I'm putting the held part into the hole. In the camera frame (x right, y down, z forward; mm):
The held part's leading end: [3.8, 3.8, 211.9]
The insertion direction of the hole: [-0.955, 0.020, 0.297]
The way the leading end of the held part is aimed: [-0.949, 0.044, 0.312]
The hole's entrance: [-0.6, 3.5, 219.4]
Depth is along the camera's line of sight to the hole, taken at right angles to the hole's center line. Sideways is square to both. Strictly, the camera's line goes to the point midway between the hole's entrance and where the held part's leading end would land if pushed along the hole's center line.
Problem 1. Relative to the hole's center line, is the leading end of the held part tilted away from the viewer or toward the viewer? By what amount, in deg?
Away, 1°

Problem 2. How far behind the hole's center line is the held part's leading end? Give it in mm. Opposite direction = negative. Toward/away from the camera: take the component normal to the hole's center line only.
-5.8

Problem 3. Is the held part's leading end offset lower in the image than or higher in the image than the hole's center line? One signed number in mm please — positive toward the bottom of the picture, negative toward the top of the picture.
+0.6

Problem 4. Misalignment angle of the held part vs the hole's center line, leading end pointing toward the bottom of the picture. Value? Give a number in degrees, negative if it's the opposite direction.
+1
